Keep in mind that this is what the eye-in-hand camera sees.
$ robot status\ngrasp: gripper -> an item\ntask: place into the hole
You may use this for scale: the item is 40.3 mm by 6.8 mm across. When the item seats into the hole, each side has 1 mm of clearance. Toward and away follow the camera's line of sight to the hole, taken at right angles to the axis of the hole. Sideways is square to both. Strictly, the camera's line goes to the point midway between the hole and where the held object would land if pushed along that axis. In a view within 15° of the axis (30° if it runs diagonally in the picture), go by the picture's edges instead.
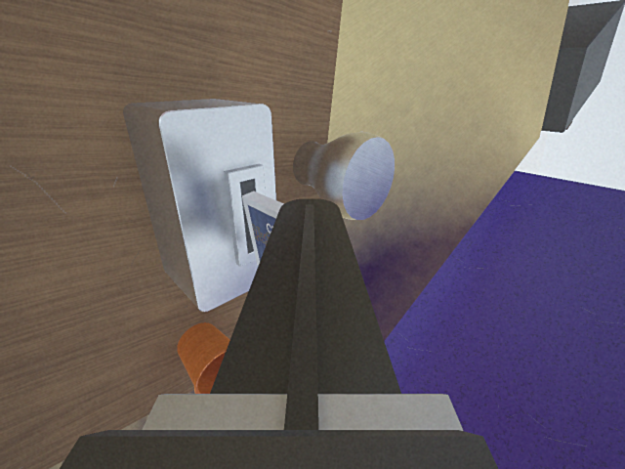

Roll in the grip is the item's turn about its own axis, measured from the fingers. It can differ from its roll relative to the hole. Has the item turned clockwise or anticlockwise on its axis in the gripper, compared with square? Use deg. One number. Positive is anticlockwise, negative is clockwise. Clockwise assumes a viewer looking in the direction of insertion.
6

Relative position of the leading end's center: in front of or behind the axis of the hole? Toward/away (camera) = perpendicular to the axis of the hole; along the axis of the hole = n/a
In front

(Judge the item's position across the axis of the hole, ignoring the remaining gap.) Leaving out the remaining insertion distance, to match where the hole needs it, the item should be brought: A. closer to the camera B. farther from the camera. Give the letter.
B

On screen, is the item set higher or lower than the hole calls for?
lower

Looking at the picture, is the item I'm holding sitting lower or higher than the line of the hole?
lower

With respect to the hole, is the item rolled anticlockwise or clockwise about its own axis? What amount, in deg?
Anticlockwise, 6 degrees

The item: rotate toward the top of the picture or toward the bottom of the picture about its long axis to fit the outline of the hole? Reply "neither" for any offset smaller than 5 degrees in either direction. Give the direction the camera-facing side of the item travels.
Up

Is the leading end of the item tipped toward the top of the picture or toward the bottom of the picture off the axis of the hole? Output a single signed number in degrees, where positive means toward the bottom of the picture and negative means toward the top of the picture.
0
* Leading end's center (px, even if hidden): (254, 229)
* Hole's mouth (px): (251, 217)
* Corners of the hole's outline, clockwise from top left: (240, 182), (255, 178), (261, 248), (248, 254)
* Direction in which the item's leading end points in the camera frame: [-0.69, -0.33, 0.65]
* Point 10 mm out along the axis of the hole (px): (262, 223)
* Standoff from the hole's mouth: 11.9 mm
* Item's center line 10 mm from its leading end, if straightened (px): (265, 235)
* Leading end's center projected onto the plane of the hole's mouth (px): (241, 221)
